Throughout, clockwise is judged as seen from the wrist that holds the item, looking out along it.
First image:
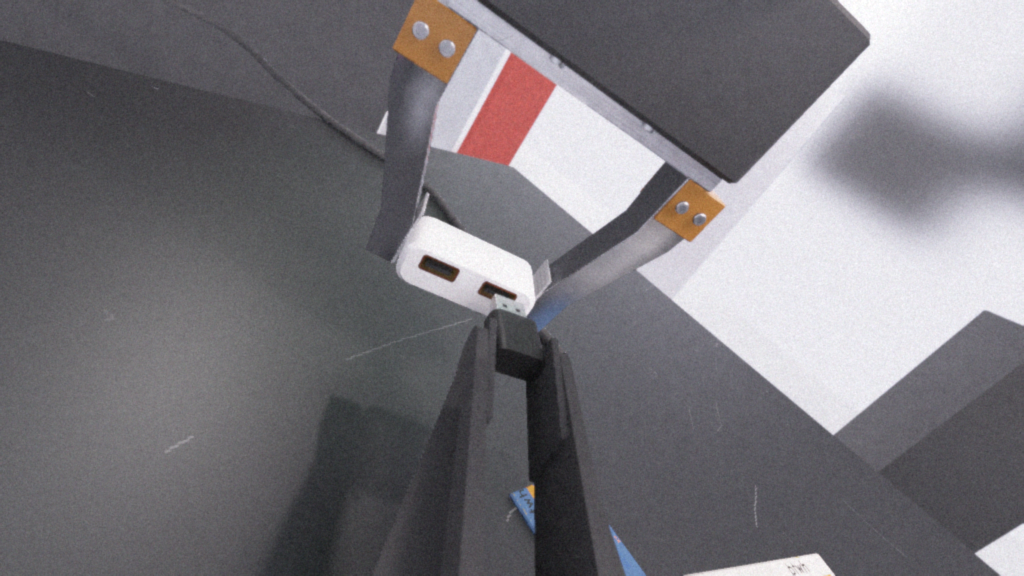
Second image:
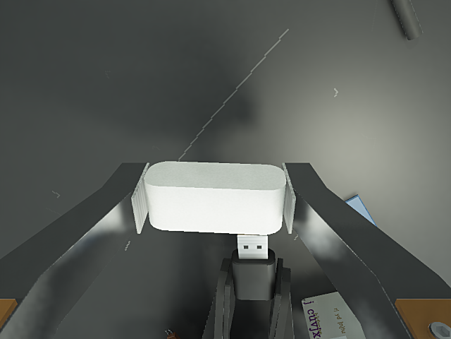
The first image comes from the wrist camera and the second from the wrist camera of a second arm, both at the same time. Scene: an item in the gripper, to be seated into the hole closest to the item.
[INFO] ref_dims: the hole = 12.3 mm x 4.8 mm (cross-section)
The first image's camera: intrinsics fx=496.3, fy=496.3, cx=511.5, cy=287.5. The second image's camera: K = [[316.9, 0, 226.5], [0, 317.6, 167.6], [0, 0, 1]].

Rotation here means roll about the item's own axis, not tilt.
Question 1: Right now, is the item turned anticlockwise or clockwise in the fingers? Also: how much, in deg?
5.8° clockwise

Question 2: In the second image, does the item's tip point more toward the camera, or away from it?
Toward
